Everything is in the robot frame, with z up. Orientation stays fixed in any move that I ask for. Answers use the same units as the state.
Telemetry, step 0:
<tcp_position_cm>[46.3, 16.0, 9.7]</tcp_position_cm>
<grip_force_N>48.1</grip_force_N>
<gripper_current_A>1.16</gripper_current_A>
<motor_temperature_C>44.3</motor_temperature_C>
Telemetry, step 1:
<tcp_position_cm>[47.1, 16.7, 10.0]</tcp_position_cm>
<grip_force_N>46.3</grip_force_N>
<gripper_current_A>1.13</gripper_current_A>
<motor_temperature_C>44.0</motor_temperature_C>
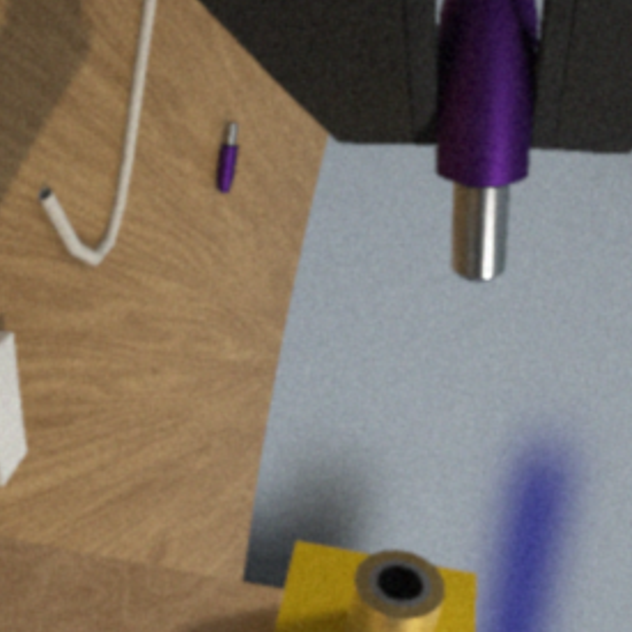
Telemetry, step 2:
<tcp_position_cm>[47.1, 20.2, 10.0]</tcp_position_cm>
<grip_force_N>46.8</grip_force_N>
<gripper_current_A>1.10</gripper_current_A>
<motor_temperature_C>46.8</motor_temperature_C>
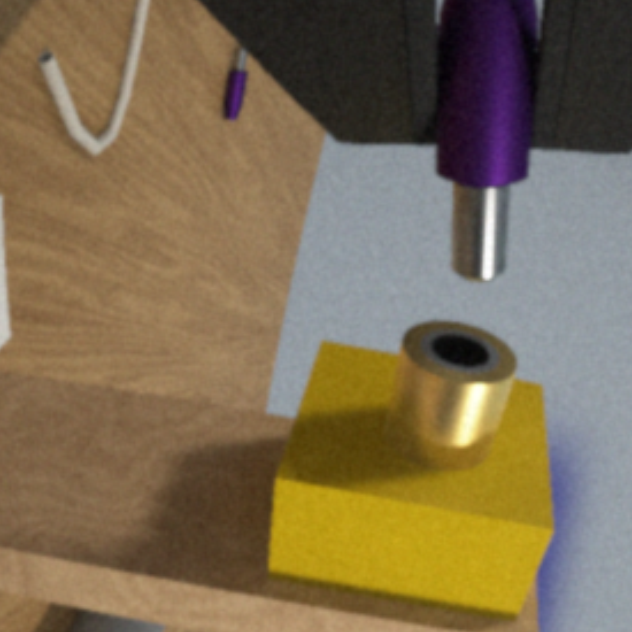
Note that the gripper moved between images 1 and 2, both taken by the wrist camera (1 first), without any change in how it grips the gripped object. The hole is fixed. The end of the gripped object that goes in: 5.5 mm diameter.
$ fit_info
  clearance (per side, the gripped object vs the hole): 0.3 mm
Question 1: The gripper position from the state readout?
[47.1, 20.2, 10.0]
